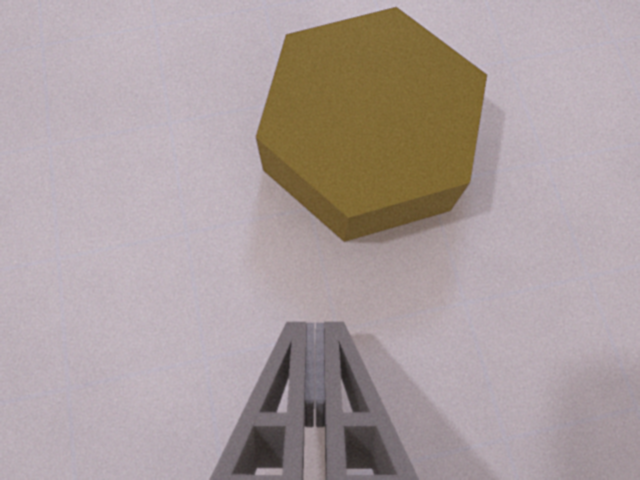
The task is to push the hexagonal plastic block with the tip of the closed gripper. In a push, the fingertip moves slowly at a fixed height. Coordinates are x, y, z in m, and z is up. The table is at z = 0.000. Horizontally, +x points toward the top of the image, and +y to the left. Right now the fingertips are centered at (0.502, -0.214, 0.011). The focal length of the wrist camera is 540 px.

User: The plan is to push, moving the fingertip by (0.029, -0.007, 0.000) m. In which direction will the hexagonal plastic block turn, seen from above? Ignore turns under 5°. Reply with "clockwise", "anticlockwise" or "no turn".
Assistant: no turn
